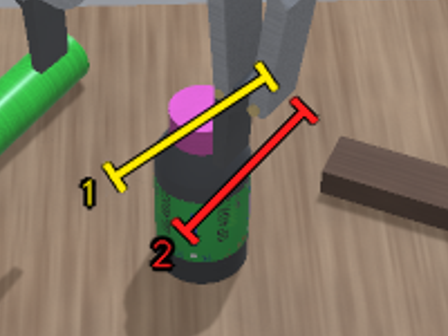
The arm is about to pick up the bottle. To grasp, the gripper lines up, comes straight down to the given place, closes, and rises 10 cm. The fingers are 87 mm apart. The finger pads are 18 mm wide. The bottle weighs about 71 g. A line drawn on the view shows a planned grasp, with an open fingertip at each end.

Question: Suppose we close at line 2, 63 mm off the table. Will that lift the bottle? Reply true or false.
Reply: false
